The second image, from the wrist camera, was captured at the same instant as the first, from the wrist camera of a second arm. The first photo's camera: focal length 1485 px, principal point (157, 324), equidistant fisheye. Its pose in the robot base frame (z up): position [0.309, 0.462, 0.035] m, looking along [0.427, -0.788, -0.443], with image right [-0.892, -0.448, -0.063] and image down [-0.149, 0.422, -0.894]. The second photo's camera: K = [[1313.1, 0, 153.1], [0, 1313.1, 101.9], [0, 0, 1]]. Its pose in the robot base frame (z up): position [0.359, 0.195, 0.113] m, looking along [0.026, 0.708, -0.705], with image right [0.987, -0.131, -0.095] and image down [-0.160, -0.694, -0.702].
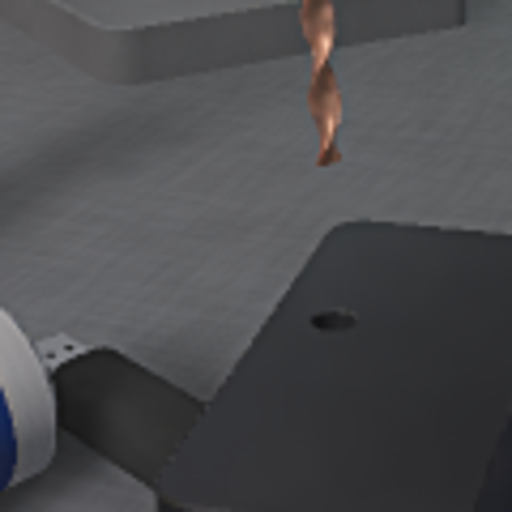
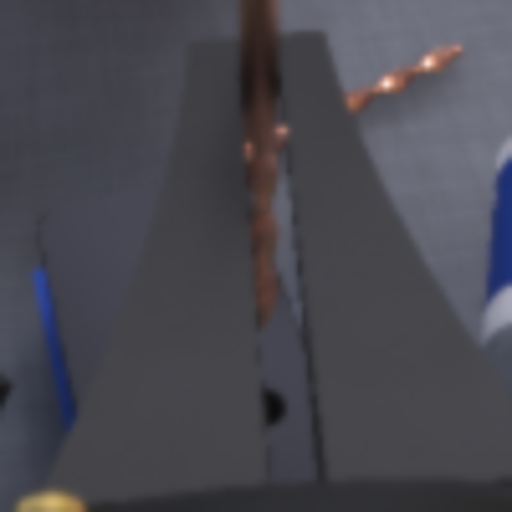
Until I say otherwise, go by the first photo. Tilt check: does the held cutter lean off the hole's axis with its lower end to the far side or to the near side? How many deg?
far side, 1°
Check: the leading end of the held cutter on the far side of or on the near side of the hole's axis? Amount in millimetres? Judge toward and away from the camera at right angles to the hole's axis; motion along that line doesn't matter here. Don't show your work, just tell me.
far side, 1 mm
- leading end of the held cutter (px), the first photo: (328, 162)
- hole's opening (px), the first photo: (334, 320)
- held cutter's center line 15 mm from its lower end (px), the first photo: (320, 49)
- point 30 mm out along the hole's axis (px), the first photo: (330, 105)
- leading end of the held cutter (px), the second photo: (262, 318)
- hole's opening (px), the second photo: (263, 407)
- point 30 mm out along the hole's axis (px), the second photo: (255, 281)
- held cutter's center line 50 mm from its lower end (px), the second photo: (258, 26)
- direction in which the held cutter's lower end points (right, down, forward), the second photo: [0.06, 0.73, 0.68]
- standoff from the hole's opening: 22 mm
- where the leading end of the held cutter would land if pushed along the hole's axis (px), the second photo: (268, 408)
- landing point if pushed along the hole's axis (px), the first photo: (331, 318)
